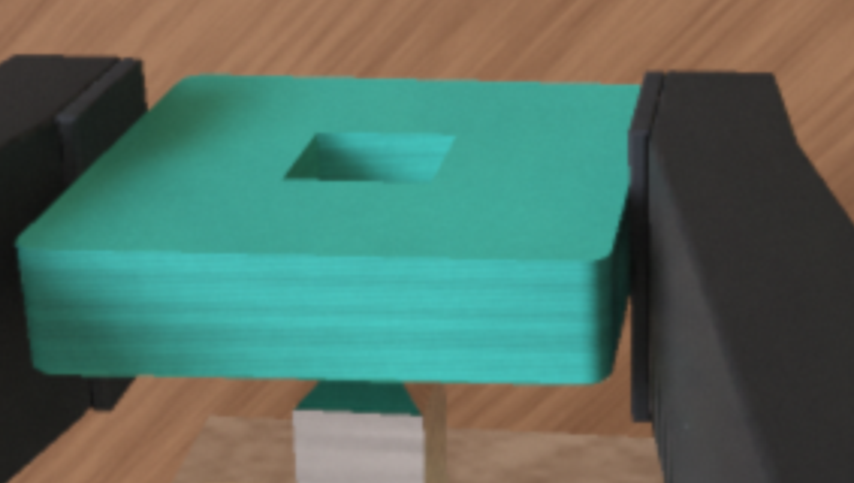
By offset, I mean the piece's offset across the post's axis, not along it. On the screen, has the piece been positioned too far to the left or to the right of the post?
It has been positioned too far to the right.
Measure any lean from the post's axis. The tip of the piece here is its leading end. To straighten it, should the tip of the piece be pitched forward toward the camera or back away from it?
The tip should be pitched back away from the camera.
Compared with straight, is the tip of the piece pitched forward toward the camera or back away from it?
The tip is pitched forward toward the camera.
